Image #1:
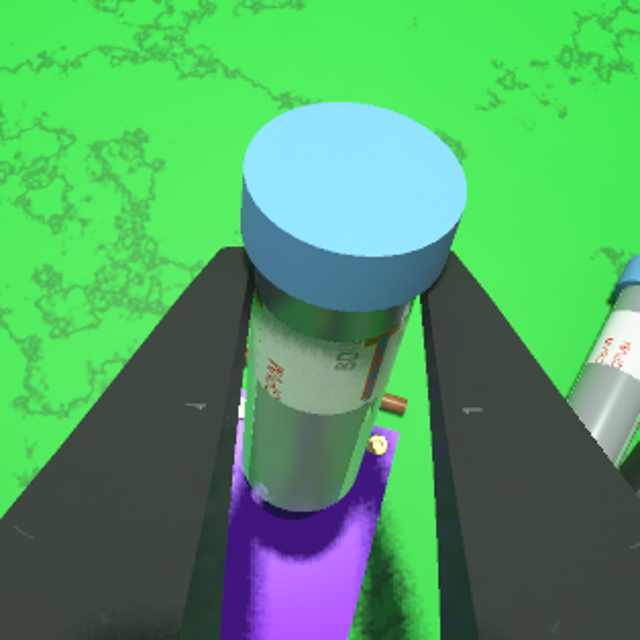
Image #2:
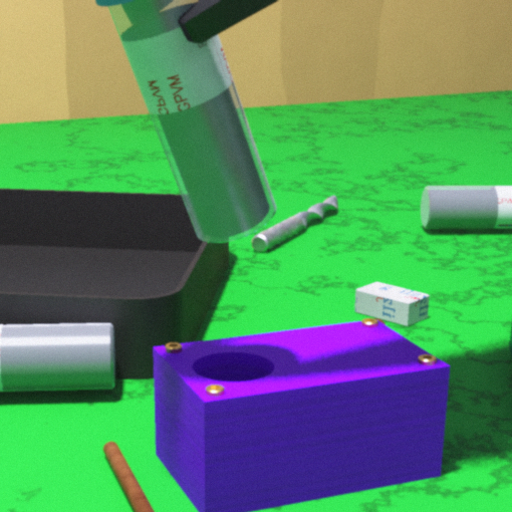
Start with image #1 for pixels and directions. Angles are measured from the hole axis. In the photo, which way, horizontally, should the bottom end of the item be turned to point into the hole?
Right
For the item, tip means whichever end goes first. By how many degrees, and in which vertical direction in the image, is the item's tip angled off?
22° down
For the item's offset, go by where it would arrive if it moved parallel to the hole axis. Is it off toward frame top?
No
